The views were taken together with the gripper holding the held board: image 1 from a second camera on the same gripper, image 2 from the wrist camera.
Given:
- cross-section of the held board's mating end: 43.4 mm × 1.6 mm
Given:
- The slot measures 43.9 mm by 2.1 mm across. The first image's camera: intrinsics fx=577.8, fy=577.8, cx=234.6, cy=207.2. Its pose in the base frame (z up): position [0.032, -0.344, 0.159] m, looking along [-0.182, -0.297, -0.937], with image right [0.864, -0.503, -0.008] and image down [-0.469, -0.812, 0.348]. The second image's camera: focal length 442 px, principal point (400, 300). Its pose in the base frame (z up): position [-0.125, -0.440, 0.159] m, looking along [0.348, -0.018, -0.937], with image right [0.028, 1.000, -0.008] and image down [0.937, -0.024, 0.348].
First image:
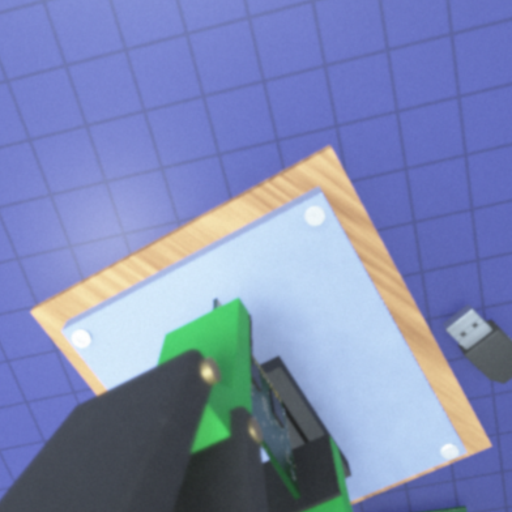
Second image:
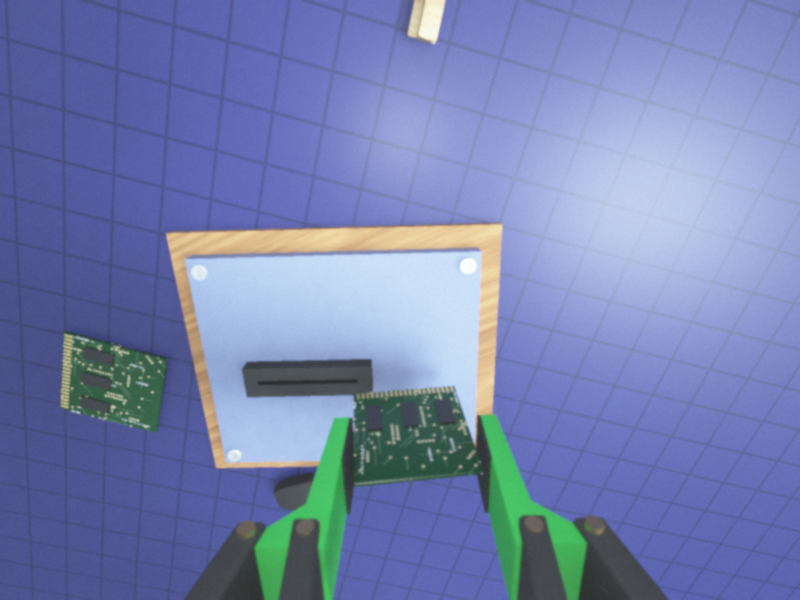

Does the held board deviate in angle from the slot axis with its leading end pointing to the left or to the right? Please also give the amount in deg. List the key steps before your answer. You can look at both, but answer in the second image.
Leading end at (404, 391)
30 mm back along its center line: (413, 441)
If it were straight, that would be at (404, 435)
The difference has a component of 10.4 px to the right
At about 2.71 px/mm, that's 10.4 / 2.71 = 3.8 mm
Its rear end leans asin(3.8 / 30) = 7° that way, so its leading end points to the left
So: 7 degrees left

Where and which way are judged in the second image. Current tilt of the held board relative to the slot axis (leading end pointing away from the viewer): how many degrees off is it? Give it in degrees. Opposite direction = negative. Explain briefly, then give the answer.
Leading end at (404, 391)
30 mm back along its center line: (413, 441)
If it were straight, that would be at (404, 435)
The difference has a component of 5.1 px away from the viewer
At about 2.28 px/mm, that's 5.1 / 2.28 = 2.2 mm
Its rear end leans asin(2.2 / 30) = 4° that way, so its leading end points toward the viewer
So: -4

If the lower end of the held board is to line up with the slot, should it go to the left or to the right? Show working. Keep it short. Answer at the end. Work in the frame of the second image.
Leading end at (404, 391), slot at (307, 382)
Gap along the axis ≈ 5.0 mm
Pushed straight in, it lands at (404, 384)
Its miss has a component of 95.4 px to the right
Scale that way ≈ 2.28 px/mm
Offset = 95.4 / 2.28 = 41.8 mm
So: Left

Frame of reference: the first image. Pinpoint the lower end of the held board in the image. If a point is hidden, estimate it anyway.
(248, 350)

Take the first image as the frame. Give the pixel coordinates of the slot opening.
(300, 431)

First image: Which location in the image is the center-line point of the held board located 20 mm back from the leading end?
(251, 380)

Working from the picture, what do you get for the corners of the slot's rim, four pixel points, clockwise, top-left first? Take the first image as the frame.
(268, 389), (273, 386), (329, 471), (324, 473)

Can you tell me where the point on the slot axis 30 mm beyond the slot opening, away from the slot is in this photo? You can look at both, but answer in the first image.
(309, 498)

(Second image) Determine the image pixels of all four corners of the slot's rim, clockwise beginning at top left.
(257, 381), (357, 379), (357, 383), (258, 385)

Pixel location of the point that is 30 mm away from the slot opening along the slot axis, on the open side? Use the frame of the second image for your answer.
(291, 423)

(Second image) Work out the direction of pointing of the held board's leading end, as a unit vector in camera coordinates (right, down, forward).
[-0.10, -0.44, 0.89]

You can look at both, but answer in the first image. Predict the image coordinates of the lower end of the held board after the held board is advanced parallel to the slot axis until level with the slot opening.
(247, 342)

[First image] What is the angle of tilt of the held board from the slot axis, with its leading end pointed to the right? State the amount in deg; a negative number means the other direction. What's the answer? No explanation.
-3

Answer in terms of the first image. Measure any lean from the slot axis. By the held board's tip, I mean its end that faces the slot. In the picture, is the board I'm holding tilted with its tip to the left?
Yes
